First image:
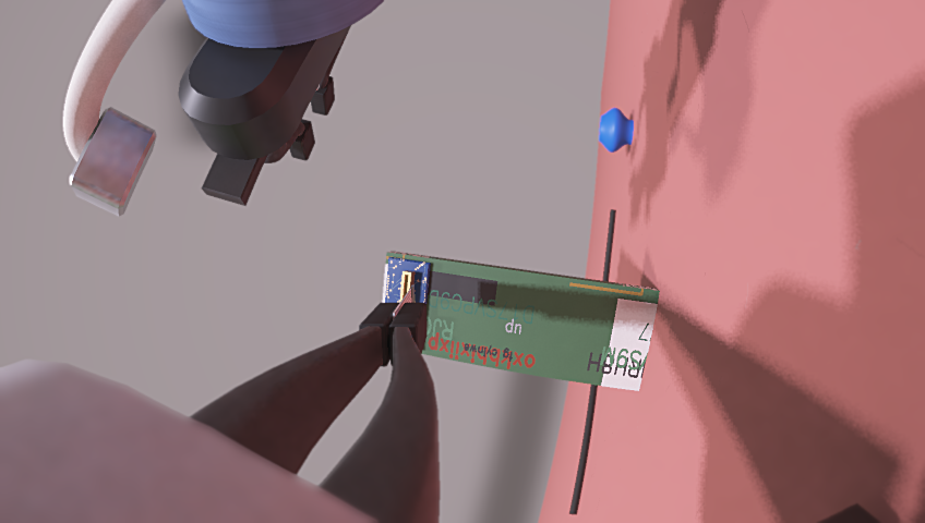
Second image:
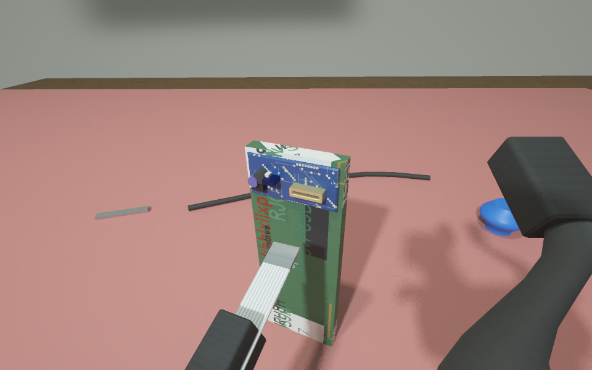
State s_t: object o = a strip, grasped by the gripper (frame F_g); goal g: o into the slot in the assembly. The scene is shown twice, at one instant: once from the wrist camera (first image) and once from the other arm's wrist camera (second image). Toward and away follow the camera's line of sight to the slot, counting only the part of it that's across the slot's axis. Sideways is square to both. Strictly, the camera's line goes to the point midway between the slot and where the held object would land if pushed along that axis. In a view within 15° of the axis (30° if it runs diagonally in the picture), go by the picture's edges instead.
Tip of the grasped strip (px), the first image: [413, 298]
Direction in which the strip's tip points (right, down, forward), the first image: [0.00, -0.11, 0.99]
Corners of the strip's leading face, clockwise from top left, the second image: [273, 241], [299, 247], [300, 249], [274, 243]
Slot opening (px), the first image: [405, 287]
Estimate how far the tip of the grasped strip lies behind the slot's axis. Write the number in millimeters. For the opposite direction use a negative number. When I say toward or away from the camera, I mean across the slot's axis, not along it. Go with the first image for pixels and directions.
-11
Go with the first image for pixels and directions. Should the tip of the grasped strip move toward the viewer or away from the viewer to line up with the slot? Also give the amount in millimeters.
11 mm away
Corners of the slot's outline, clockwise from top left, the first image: [405, 274], [408, 275], [405, 300], [402, 300]
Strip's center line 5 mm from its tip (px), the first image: [412, 301]
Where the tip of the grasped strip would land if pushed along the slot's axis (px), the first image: [429, 291]
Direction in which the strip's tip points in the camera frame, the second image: [0.38, -0.69, 0.62]
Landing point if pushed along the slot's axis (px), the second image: [305, 217]
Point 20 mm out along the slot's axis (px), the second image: [285, 221]
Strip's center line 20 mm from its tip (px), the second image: [264, 289]
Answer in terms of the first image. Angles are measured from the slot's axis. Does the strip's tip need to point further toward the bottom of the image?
Yes
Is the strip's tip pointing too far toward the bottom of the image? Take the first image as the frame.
No
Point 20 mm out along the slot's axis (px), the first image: [388, 294]
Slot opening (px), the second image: [305, 195]
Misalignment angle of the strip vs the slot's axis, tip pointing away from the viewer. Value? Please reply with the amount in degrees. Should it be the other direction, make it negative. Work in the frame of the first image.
13
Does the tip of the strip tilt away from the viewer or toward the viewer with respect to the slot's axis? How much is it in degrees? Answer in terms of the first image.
13° away
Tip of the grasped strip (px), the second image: [286, 245]
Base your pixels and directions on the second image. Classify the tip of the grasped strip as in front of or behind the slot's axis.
Behind
